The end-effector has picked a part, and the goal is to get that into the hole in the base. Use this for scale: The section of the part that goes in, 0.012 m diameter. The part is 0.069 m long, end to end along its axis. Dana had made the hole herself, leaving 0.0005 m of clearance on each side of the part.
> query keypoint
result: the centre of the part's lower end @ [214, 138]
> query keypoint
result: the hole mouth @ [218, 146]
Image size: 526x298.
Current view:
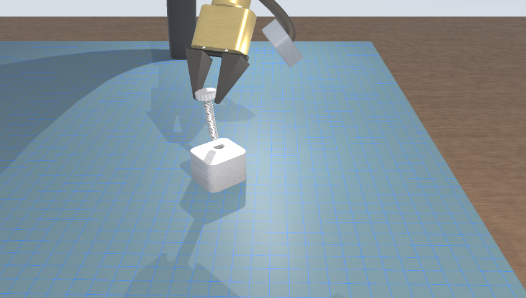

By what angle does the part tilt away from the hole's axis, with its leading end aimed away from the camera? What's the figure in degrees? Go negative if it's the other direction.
-3
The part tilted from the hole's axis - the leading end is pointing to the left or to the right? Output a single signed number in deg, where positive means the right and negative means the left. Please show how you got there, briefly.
Leading end at [214, 138]
50 mm back along its center line: [207, 104]
If it were straight, that would be at [212, 104]
The difference has a component of 4.0 px to the left
At about 0.75 px/mm, that's 4.0 / 0.75 = 5.3 mm
Its rear end leans asin(5.3 / 50) = 6° that way, so its leading end points to the right
Answer: 6
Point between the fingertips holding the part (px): [206, 101]
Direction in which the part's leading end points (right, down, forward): [0.12, 0.89, 0.44]
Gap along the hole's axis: 11.9 mm
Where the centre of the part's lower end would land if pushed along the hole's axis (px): [214, 145]
